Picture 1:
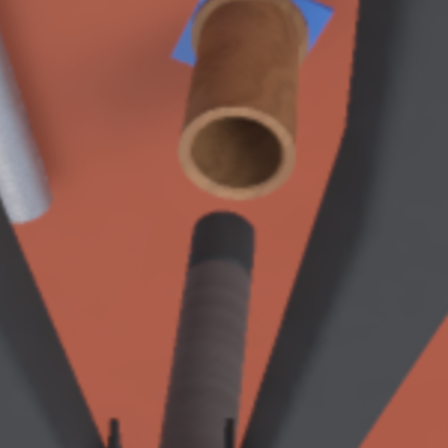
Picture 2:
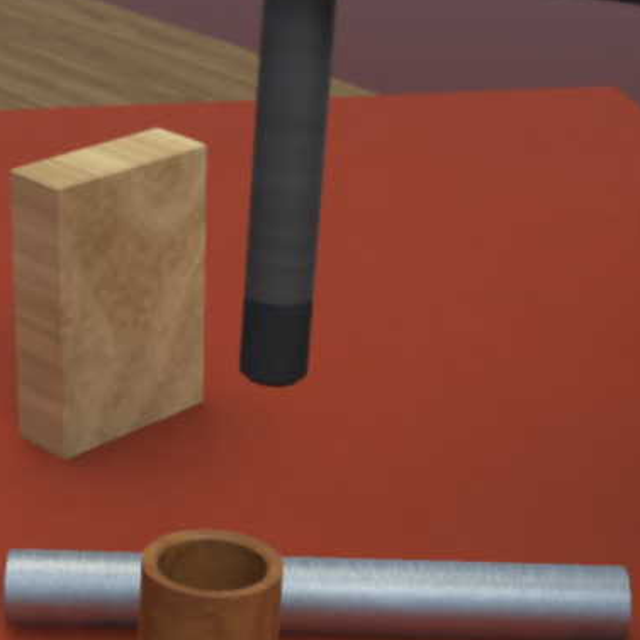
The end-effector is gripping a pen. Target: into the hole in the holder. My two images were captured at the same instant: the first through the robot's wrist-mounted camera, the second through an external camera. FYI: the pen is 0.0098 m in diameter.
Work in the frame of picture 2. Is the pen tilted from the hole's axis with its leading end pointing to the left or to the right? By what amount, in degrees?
0°
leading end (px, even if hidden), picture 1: x=224, y=230
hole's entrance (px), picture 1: x=236, y=154
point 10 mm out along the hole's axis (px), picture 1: x=233, y=187
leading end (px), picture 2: x=272, y=376
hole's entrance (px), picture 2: x=212, y=562
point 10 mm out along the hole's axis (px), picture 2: x=216, y=501
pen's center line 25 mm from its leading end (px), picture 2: x=284, y=207
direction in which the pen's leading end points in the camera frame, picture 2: [-0.05, 0.94, 0.34]
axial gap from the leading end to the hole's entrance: 30.6 mm
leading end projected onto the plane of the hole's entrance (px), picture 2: x=259, y=567
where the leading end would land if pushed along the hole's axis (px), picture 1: x=237, y=123
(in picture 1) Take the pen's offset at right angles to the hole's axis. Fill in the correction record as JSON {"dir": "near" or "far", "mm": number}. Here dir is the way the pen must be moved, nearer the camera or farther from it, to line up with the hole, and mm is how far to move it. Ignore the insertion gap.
{"dir": "far", "mm": 7.0}
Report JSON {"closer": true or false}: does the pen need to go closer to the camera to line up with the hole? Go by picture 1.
{"closer": false}
